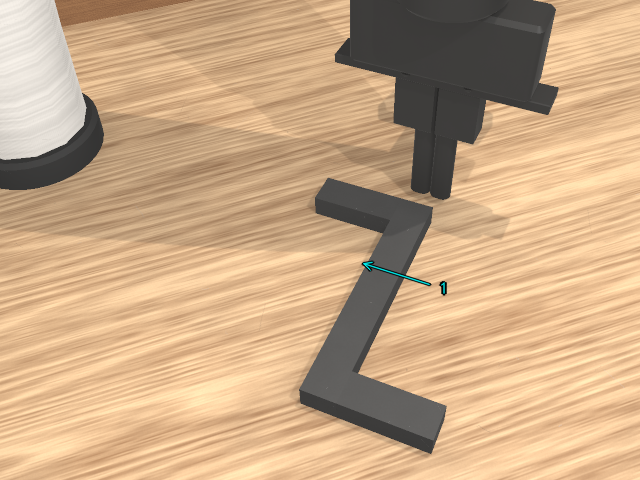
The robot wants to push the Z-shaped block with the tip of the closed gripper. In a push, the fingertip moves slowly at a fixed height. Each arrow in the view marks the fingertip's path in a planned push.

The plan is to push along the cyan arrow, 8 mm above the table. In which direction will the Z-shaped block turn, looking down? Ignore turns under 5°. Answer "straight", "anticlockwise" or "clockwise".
anticlockwise

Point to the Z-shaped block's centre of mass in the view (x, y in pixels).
(372, 296)
